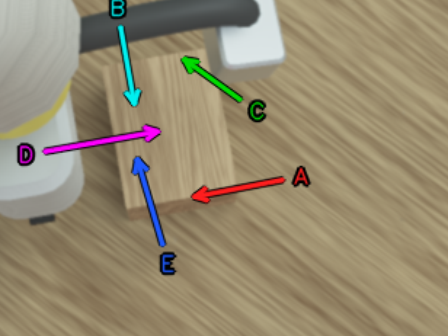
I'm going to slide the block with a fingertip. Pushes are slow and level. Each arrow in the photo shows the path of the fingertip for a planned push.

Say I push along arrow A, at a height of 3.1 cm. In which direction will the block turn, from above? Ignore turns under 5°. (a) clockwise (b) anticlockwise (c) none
a
